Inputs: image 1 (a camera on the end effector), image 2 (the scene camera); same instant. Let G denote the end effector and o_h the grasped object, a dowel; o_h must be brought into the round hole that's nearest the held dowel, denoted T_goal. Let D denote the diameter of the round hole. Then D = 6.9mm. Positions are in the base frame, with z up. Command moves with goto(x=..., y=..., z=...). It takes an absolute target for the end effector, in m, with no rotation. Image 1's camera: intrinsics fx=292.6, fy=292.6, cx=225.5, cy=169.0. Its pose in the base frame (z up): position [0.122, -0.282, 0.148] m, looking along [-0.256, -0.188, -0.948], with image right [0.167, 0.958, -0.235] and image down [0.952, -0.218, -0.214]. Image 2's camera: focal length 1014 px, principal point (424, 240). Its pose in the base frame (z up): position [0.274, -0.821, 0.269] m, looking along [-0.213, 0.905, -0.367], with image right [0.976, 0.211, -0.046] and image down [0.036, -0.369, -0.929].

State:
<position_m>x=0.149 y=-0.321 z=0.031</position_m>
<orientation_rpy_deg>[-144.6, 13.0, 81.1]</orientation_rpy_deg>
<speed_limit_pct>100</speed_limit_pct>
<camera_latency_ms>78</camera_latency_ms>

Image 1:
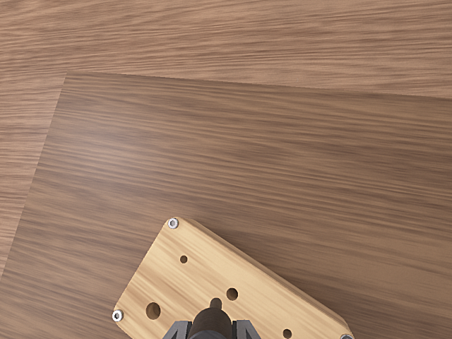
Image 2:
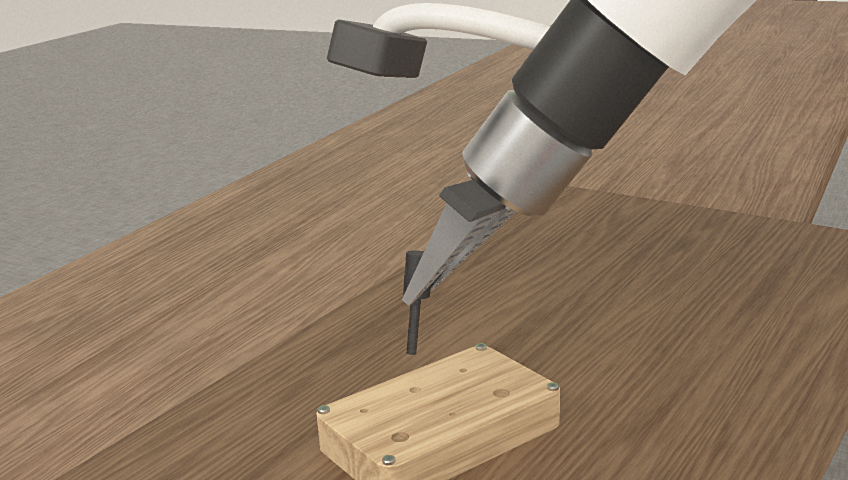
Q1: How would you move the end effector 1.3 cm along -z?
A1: goto(x=0.149, y=-0.321, z=0.018)
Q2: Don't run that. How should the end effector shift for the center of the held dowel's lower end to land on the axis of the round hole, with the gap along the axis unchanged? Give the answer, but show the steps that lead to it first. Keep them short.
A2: Now at x=0.149 y=-0.321 z=0.031
Move by x=0.000 y=0.003 z=0.000
x: 0.149 + 0.000 = 0.149
y: -0.321 + 0.003 = -0.318
z: 0.031 + 0.000 = 0.031
Answer: goto(x=0.149, y=-0.318, z=0.031)
